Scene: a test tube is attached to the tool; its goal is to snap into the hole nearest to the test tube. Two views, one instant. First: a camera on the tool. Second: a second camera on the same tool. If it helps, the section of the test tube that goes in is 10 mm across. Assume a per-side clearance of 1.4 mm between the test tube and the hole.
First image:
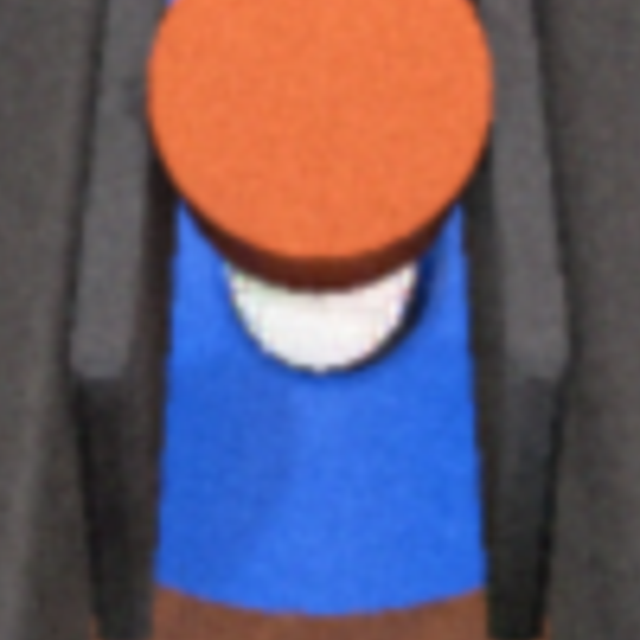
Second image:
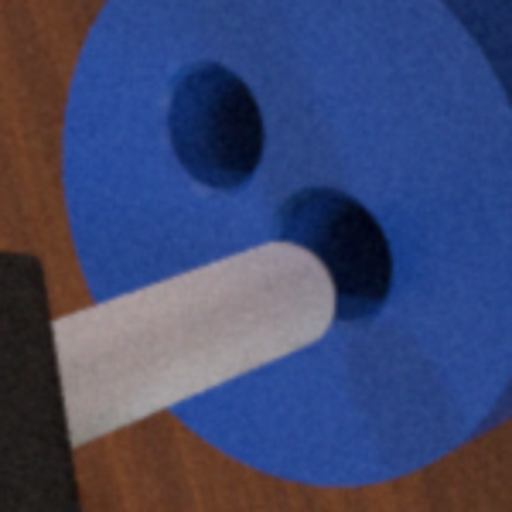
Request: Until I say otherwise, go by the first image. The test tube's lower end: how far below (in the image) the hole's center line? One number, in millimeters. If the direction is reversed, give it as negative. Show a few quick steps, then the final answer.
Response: Tip at x=320, y=280, hole at x=329, y=266
Gap along the axis ≈ 6.7 mm
Pushed straight in, it lands at x=320, y=293
Its miss has a component of 26.7 px down in the image
Scale that way ≈ 16.68 px/mm
Offset = 26.7 / 16.68 = 1.6 mm
Answer: 1.6

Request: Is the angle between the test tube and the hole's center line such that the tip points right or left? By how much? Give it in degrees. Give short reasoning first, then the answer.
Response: Tip at x=320, y=280
50 mm back along its center line: x=320, y=118
If it were straight, that would be at x=320, y=118
The difference has a component of 0.0 px right
At about 26.66 px/mm, that's 0.0 / 26.66 = 0.0 mm
Its rear end leans asin(0.0 / 50) = 0° that way
Answer: 0°

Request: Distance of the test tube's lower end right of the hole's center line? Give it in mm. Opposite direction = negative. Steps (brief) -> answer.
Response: Tip at x=320, y=280, hole at x=329, y=266
Gap along the axis ≈ 6.7 mm
Pushed straight in, it lands at x=320, y=293
Its miss has a component of 9.5 px left
Scale that way ≈ 16.47 px/mm
Offset = 9.5 / 16.47 = 0.6 mm
Answer: -0.6
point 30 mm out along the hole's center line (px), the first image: x=331, y=188
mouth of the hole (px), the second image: x=328, y=259
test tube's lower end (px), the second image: x=294, y=291
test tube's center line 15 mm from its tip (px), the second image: x=182, y=335
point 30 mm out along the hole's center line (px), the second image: x=102, y=347
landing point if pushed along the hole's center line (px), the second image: x=339, y=273
